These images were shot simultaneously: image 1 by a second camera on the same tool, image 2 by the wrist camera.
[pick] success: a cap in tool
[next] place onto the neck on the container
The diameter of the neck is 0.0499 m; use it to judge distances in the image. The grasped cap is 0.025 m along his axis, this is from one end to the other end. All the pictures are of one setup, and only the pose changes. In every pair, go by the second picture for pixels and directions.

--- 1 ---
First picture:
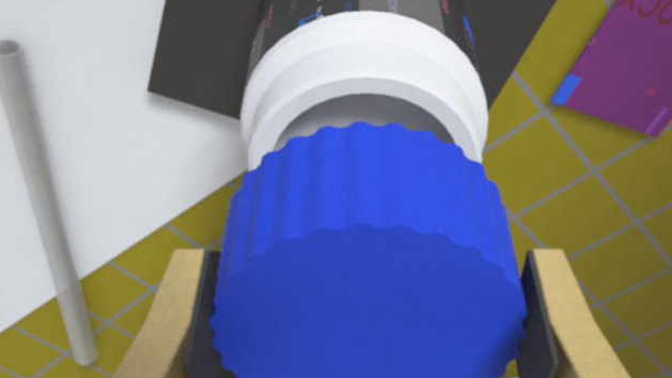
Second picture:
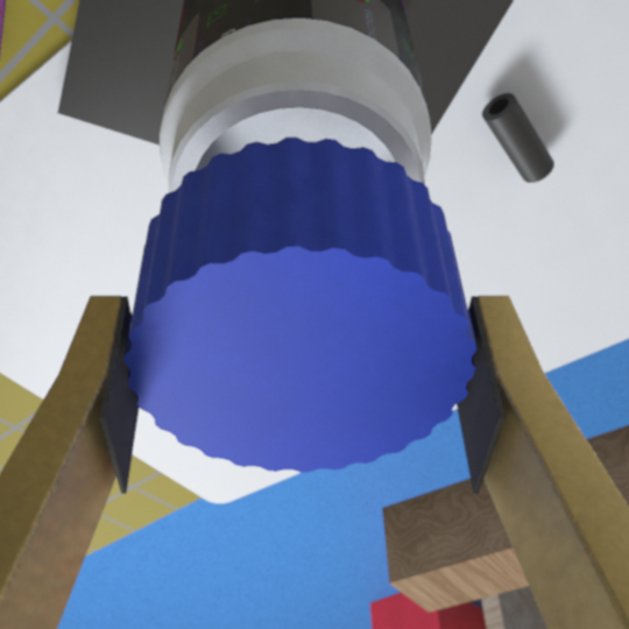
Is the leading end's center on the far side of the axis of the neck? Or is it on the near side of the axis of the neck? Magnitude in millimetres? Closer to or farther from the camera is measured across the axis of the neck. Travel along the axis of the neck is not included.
0 mm
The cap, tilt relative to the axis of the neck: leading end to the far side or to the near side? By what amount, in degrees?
0°
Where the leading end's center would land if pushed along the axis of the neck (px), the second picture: (296, 201)

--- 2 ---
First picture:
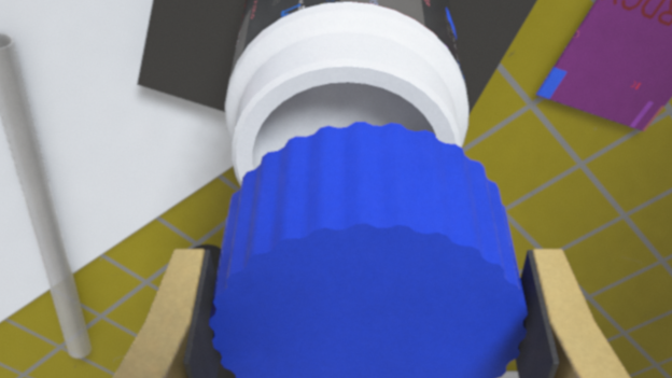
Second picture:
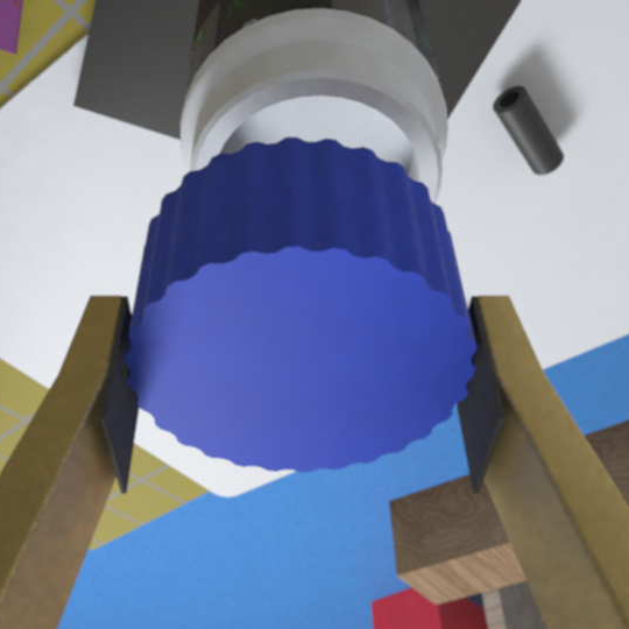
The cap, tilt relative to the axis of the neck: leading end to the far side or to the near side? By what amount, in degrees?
0°
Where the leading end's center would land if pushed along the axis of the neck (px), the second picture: (296, 188)

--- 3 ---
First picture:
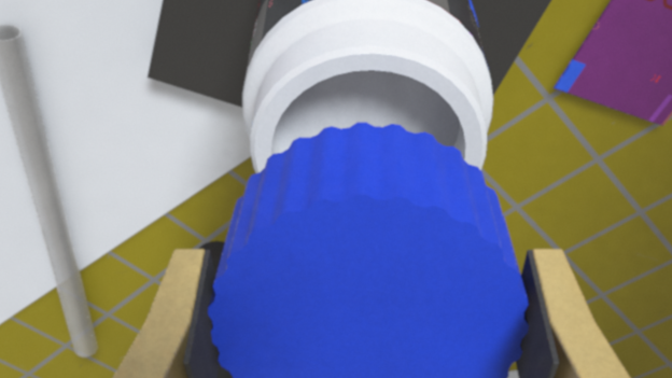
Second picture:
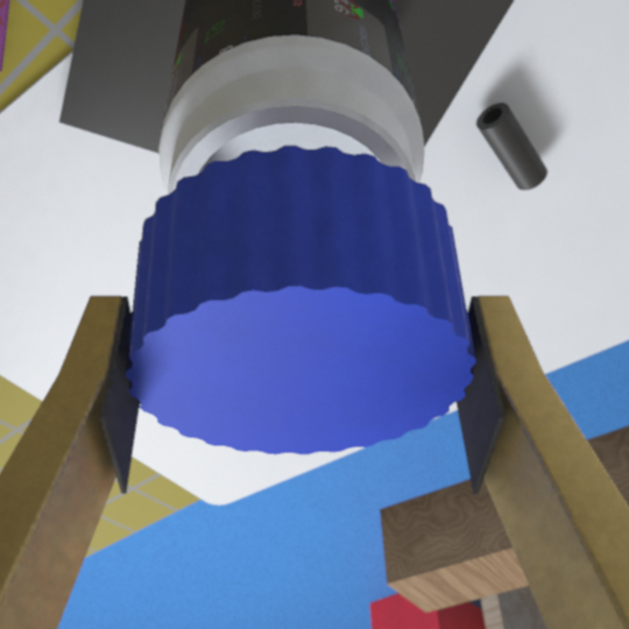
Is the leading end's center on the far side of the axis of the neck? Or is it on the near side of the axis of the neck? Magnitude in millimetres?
7 mm to the near side
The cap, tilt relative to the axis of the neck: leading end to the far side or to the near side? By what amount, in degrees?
10° to the near side
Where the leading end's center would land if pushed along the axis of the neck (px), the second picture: (294, 185)

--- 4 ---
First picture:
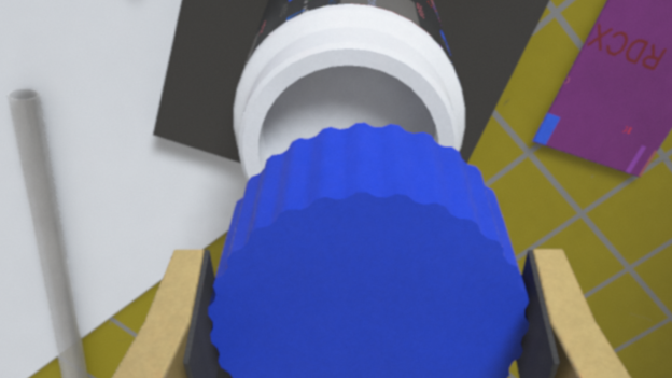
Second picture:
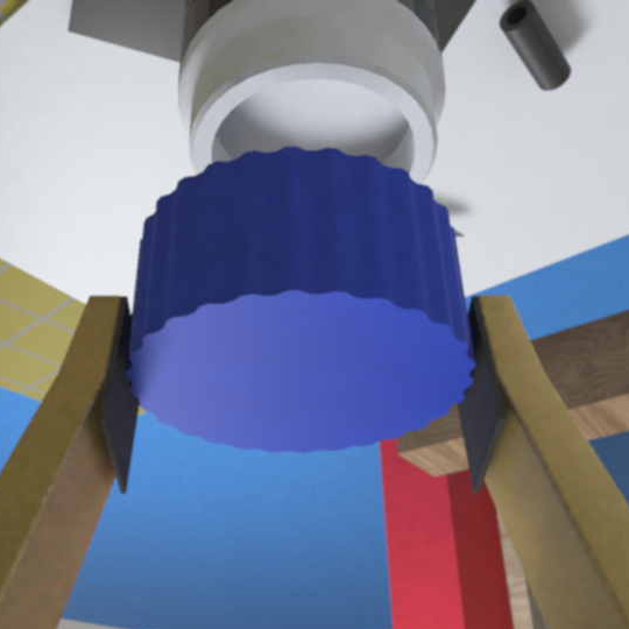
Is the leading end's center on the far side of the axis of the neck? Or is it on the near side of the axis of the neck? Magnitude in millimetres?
7 mm to the near side
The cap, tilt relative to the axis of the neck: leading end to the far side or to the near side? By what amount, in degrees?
0°
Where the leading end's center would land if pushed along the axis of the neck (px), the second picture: (294, 135)

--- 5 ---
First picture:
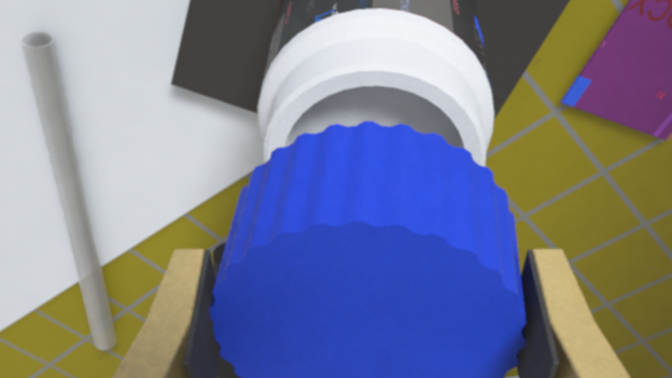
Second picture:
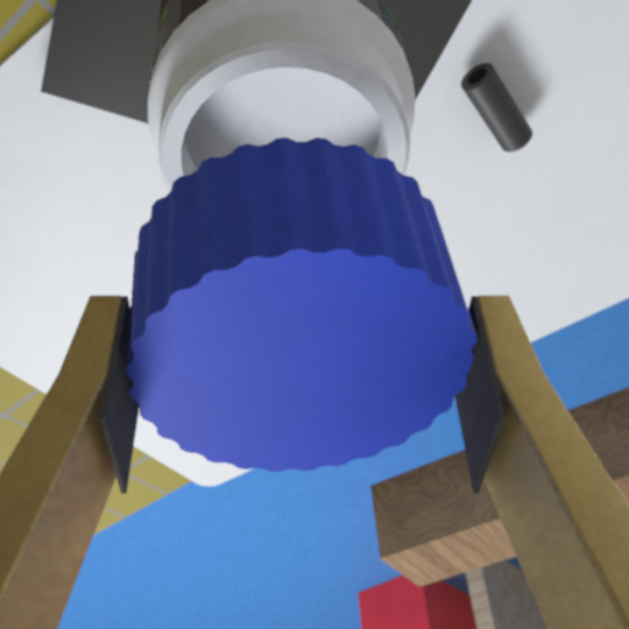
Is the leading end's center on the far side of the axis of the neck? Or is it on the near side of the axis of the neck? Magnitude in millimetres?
3 mm to the far side
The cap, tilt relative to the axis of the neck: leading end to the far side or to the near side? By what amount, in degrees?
0°
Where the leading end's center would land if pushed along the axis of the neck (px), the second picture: (283, 175)
